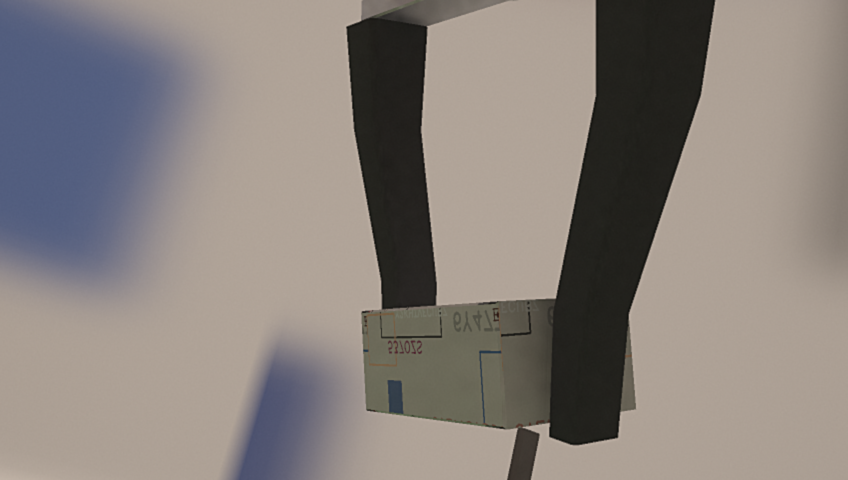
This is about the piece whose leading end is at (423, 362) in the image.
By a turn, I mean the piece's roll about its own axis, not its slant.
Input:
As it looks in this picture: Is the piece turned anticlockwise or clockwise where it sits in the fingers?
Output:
anticlockwise
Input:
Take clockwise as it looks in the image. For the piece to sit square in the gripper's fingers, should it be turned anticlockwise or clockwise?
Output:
clockwise
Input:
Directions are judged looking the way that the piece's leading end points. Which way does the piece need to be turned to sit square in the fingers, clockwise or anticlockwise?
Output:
anticlockwise
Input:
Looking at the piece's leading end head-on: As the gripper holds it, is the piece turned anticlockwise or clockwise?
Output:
anticlockwise
